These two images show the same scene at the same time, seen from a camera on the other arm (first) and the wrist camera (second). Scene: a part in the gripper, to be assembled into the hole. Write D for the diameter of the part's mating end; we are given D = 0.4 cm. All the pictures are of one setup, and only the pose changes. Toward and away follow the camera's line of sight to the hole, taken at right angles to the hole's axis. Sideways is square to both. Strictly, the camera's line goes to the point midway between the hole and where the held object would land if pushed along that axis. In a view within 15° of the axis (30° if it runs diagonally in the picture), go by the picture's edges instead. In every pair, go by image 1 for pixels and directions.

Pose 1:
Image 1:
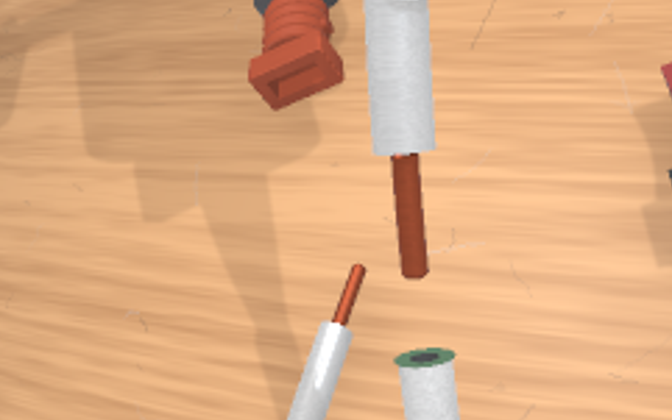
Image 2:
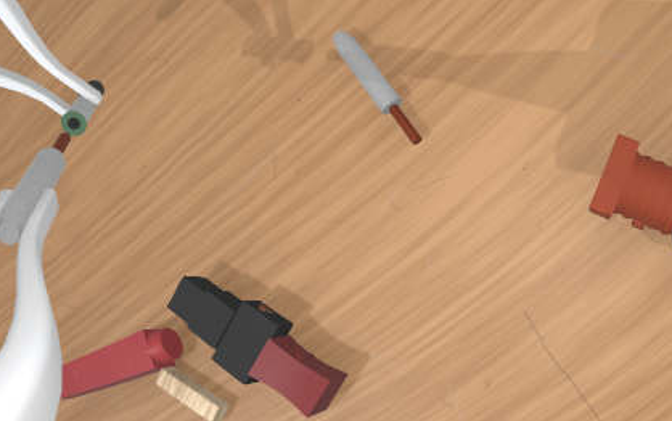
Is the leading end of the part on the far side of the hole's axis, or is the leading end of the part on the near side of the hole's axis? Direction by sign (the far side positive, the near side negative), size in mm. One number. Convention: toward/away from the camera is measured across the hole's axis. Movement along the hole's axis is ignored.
0.0
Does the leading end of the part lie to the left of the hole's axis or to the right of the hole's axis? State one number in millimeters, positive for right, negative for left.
0.0
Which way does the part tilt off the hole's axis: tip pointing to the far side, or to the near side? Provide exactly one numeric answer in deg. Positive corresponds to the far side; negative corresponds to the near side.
0

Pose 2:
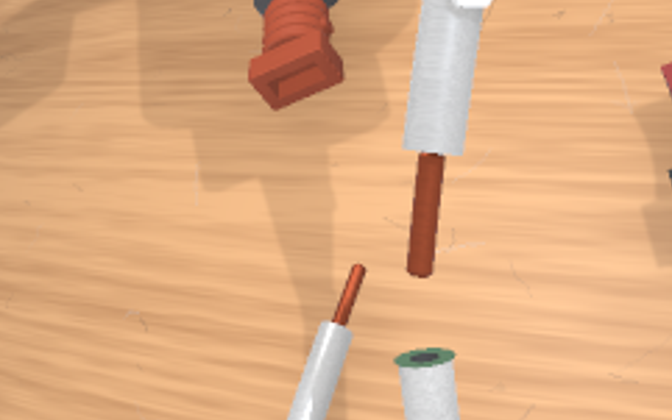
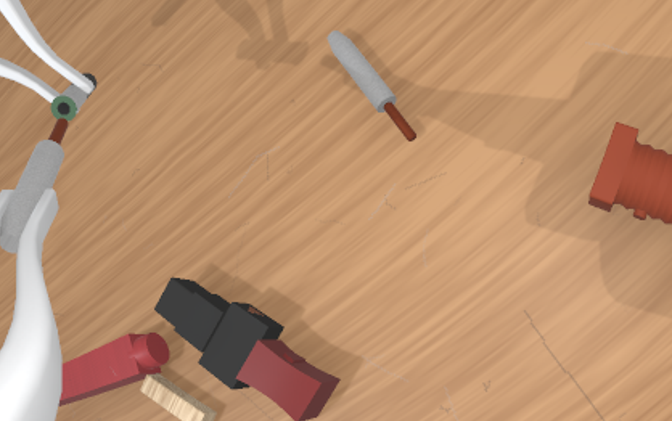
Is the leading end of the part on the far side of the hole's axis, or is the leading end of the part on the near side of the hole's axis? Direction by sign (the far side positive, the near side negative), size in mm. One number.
2.8
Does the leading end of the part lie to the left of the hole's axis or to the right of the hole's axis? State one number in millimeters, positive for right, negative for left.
0.5
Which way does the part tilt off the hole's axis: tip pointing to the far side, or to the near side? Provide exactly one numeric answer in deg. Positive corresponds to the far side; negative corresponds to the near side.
-3

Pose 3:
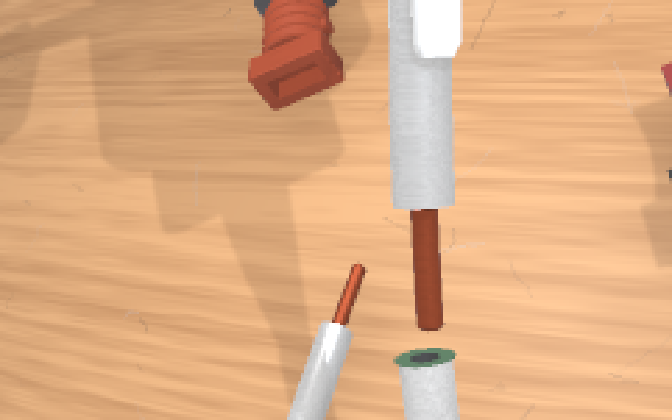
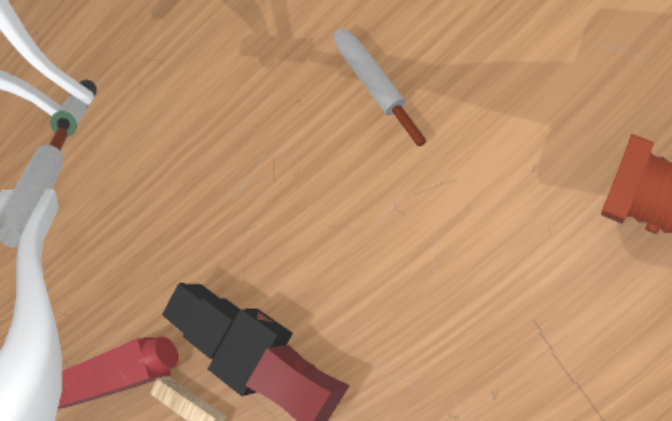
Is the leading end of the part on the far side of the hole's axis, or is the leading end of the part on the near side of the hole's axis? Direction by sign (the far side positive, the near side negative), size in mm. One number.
0.8
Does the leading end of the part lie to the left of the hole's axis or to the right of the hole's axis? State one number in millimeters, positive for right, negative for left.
1.4
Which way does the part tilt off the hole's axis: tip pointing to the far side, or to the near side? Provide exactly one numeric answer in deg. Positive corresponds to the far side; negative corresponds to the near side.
-2

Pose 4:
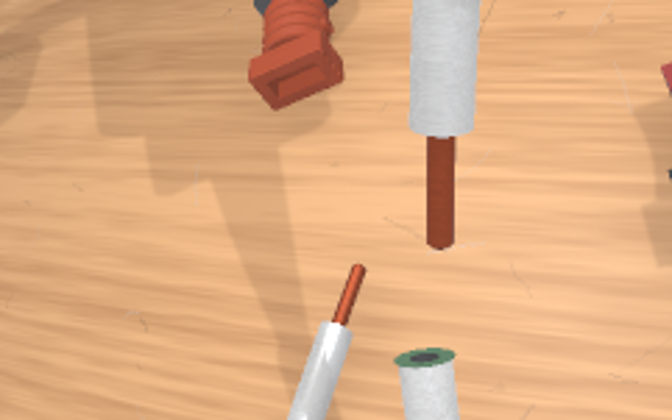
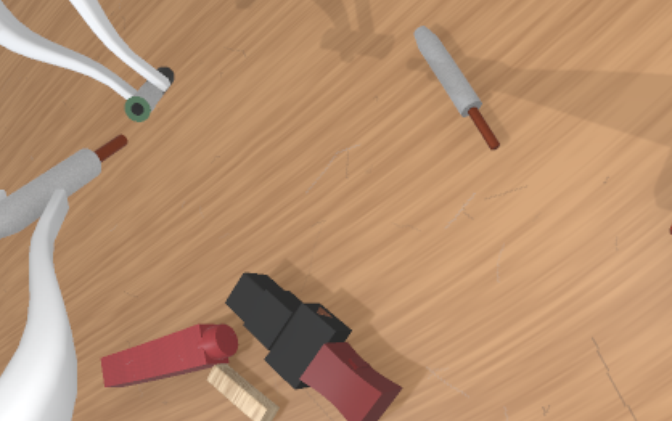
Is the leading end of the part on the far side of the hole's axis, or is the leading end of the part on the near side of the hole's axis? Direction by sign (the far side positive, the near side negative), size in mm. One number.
0.9
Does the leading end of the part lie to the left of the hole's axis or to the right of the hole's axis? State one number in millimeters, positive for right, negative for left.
4.0
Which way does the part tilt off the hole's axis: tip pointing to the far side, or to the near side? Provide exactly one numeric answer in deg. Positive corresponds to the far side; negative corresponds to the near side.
15

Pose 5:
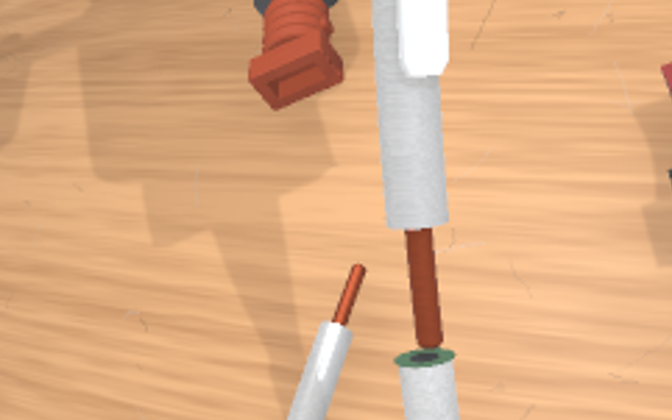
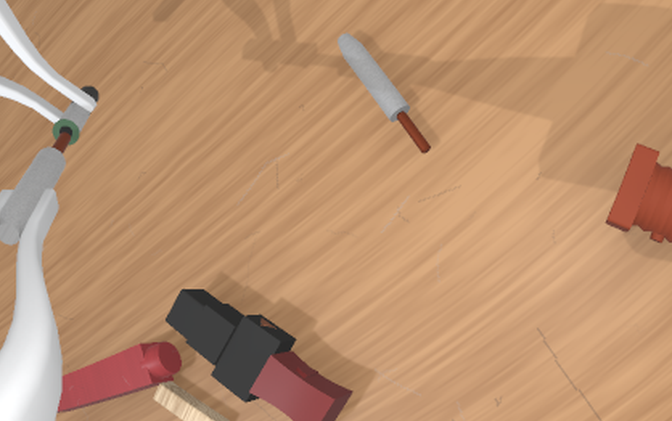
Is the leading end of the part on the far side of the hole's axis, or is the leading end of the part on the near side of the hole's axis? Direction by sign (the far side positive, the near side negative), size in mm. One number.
0.3
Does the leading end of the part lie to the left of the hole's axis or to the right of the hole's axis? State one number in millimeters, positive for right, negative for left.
1.1
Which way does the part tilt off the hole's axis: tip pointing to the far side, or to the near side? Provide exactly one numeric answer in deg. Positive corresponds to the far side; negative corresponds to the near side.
0

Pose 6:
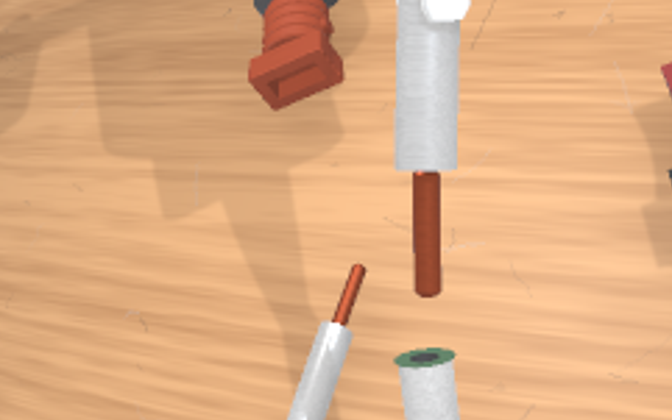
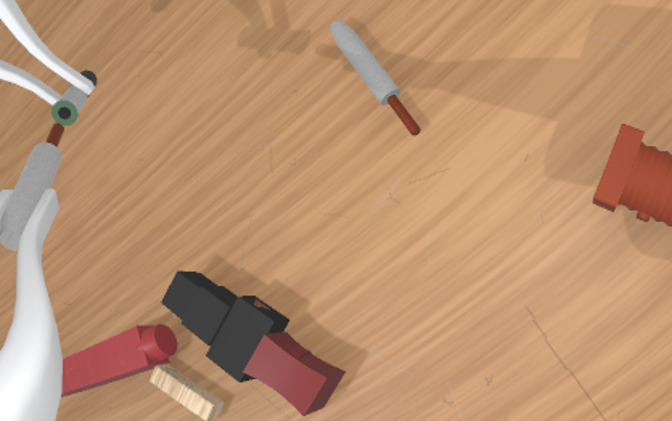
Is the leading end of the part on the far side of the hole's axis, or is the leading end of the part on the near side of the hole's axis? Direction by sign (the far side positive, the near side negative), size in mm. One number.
0.5
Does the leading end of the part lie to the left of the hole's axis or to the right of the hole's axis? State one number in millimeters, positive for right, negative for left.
1.5
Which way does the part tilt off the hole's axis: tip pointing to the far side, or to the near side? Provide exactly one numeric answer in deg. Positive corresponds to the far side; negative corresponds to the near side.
-3
